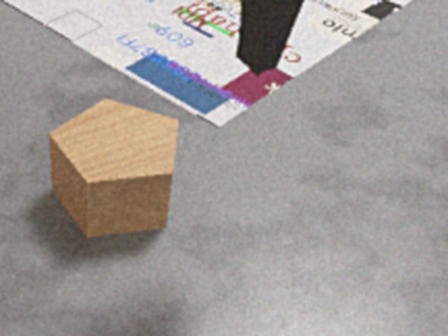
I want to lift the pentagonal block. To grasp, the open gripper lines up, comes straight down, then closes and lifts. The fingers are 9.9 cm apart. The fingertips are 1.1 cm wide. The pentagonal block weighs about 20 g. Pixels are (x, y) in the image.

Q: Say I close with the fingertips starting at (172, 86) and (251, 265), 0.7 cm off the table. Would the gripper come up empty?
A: Yes.
